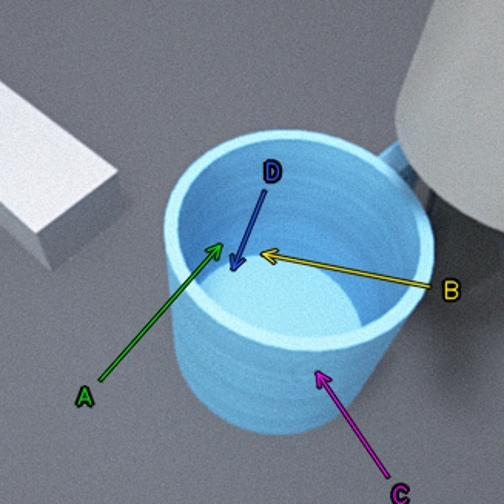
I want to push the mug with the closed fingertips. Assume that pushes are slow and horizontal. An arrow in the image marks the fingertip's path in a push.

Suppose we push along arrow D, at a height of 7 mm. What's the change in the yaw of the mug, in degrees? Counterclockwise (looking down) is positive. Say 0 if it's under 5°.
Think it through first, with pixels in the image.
The push goes from [264, 191] to [233, 269].
In the image, it goes mostly down.
The center of mass is at [291, 287]. Projected to the push's height, it's at [283, 317].
The push's line passes left of the center of mass.
Pushing down, left of the center of mass, turns it counterclockwise.
Answer: 20
